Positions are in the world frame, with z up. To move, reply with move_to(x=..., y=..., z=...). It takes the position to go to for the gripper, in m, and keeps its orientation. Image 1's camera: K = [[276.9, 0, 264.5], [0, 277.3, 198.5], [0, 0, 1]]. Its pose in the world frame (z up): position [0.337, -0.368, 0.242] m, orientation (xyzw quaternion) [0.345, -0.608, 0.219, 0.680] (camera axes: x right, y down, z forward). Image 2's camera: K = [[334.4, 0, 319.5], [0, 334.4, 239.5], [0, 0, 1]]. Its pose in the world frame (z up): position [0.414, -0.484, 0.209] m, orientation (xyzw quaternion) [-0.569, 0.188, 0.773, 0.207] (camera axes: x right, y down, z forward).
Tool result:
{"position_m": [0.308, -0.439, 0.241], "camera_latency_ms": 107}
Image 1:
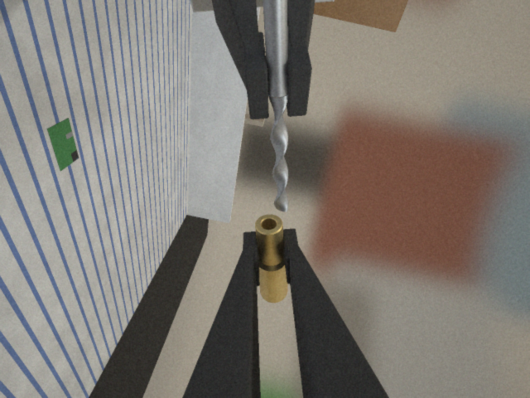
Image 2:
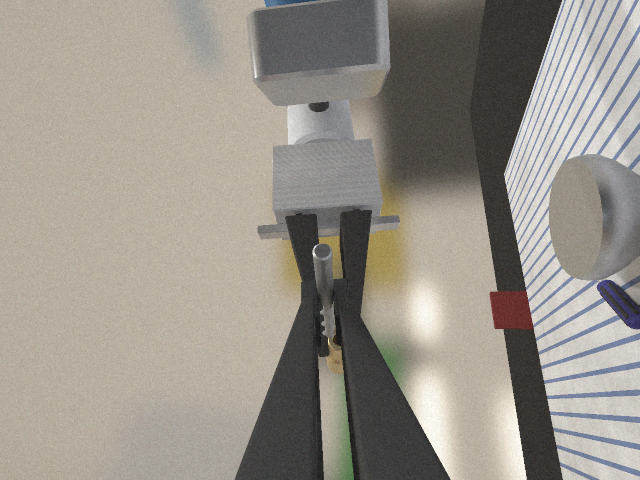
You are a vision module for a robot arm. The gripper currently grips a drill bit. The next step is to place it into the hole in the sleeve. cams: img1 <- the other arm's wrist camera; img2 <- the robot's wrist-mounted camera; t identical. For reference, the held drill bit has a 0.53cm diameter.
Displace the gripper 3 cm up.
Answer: move_to(x=0.308, y=-0.439, z=0.271)
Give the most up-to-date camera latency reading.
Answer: 107 ms
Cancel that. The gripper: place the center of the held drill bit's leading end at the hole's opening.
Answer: move_to(x=0.300, y=-0.438, z=0.238)
